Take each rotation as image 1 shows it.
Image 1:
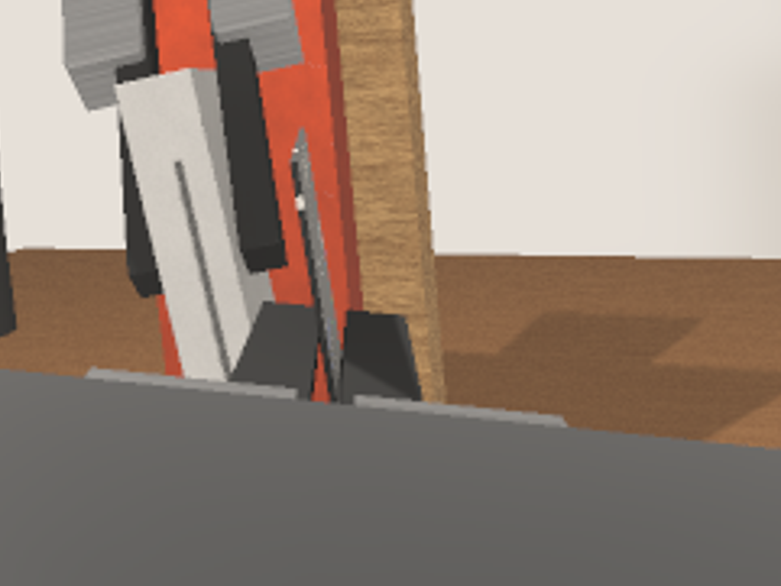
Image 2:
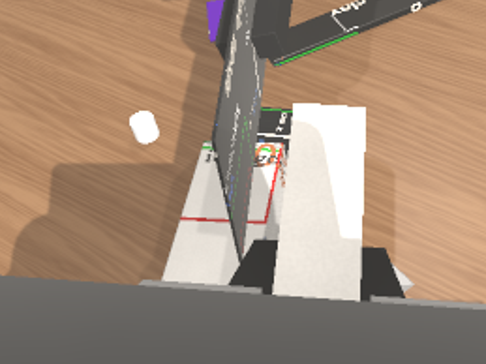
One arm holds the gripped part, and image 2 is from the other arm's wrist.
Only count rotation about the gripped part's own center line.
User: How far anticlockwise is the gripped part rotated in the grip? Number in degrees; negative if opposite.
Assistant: +14.9
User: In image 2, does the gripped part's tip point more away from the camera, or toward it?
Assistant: Toward
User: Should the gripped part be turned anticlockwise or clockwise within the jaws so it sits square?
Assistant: Clockwise
